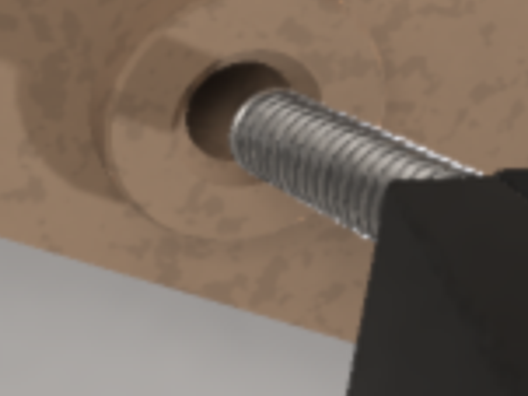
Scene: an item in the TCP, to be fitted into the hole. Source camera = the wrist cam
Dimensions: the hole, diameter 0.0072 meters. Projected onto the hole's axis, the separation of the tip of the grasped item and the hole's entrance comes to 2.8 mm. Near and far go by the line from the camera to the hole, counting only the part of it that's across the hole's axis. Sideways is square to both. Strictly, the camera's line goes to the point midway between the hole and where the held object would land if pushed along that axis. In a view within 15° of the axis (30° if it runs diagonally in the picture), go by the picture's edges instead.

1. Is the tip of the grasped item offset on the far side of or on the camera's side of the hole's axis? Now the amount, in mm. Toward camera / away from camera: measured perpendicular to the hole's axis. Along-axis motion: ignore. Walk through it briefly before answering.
Tip at [268, 130], hole at [247, 119]
Gap along the axis ≈ 2.8 mm
Pushed straight in, it lands at [252, 113]
Its miss has a component of 1.7 px towards the camera
Scale that way ≈ 13.17 px/mm
Offset = 1.7 / 13.17 = 0.1 mm
=> 0.1 mm to the camera's side
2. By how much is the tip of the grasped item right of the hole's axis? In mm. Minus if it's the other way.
0.5
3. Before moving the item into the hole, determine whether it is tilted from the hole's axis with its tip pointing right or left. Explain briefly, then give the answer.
Tip at [268, 130]
10 mm back along its center line: [369, 180]
If it were straight, that would be at [333, 201]
The difference has a component of 40.4 px right
At about 17.99 px/mm, that's 40.4 / 17.99 = 2.2 mm
Its tail end leans asin(2.2 / 10) = 13° that way, so its tip points left
=> Left
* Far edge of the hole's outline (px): [278, 154]
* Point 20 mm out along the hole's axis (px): [382, 269]
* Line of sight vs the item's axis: 39°
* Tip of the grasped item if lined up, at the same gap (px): [262, 137]
